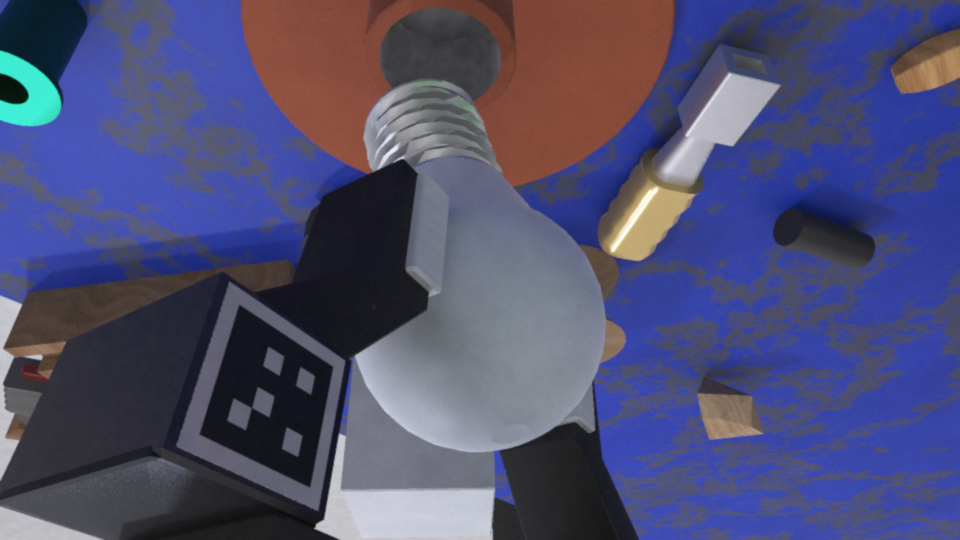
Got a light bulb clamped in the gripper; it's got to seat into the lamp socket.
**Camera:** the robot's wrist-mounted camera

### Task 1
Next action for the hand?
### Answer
Tilt the light bulb's rear end 12 degrees left and 4 degrees away from the camera, pivoting on its leading end. Move the light bulb 3.5 mm right and 6.3 mm toward the camera. Then push it straight in.
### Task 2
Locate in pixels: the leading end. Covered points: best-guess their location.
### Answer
(421, 125)
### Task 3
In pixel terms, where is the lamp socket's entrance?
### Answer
(440, 61)
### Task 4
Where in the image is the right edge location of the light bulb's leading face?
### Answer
(474, 121)
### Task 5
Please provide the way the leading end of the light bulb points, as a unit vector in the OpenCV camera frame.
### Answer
[-0.23, -0.75, 0.62]
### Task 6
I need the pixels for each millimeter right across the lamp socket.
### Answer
4.5
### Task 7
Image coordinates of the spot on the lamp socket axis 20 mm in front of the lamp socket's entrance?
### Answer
(438, 123)
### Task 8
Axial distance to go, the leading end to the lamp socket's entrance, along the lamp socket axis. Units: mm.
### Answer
14.2 mm
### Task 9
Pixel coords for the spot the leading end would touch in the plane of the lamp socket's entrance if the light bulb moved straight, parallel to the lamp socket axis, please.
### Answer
(423, 83)
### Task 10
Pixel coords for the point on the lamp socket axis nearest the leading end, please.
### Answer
(439, 104)
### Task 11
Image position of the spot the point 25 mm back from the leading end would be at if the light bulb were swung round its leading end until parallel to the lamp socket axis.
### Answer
(417, 213)
